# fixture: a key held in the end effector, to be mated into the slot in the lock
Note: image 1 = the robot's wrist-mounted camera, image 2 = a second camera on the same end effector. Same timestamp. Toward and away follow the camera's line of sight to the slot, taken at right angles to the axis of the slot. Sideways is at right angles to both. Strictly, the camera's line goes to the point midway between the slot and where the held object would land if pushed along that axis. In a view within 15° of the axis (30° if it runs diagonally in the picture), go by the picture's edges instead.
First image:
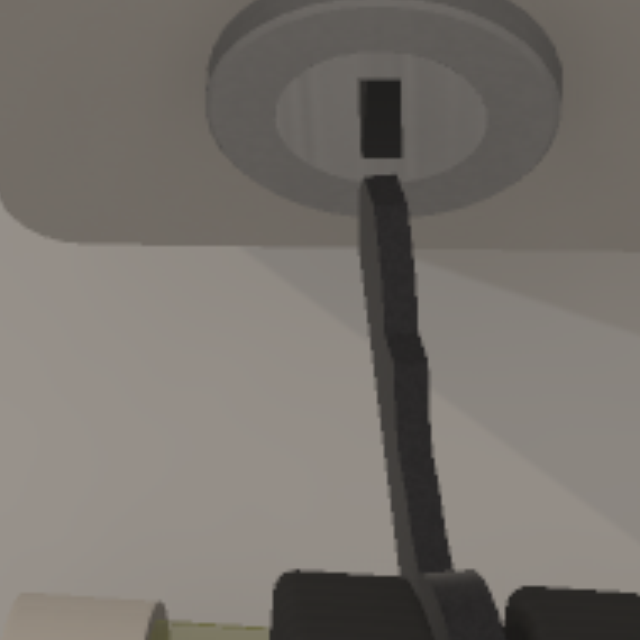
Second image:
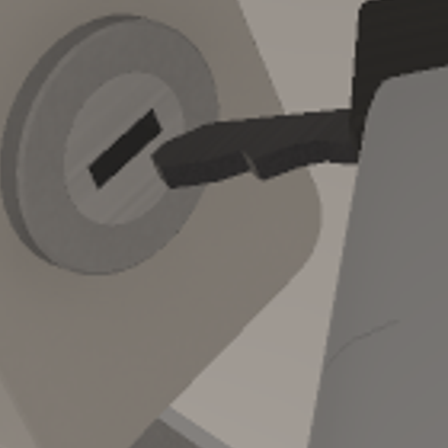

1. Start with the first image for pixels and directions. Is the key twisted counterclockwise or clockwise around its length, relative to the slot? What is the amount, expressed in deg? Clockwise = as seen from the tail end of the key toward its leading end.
Clockwise, 9 deg
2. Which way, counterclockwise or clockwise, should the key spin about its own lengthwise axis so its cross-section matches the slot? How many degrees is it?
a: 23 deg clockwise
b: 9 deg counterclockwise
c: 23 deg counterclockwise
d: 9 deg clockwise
b
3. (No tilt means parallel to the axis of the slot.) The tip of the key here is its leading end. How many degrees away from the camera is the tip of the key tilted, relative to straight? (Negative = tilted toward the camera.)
-13°
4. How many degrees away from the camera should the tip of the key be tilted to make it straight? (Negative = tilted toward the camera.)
13°
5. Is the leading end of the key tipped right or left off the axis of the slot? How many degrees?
Left, 11 deg
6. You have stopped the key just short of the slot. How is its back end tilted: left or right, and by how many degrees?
Right, 11°
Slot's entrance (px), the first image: [380, 119]
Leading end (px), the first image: [377, 182]
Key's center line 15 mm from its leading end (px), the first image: [405, 404]
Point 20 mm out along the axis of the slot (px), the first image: [362, 384]
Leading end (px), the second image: [162, 159]
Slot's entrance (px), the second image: [125, 148]
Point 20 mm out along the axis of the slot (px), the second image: [282, 199]
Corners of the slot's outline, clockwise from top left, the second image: [86, 166], [152, 107], [162, 130], [98, 190]
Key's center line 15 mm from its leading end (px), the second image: [294, 146]
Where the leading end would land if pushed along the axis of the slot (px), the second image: [125, 147]
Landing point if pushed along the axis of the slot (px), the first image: [381, 120]
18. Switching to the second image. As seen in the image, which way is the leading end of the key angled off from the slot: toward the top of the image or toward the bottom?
bottom
